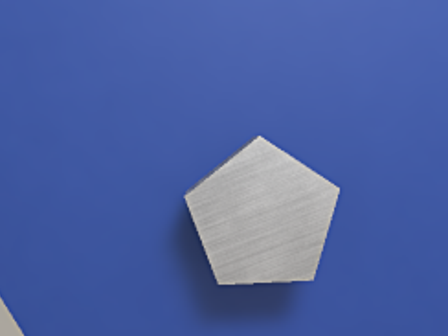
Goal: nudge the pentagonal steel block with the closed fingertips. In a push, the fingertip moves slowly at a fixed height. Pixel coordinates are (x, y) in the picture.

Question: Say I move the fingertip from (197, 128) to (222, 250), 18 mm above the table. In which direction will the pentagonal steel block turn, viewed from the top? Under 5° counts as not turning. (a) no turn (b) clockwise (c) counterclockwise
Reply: c
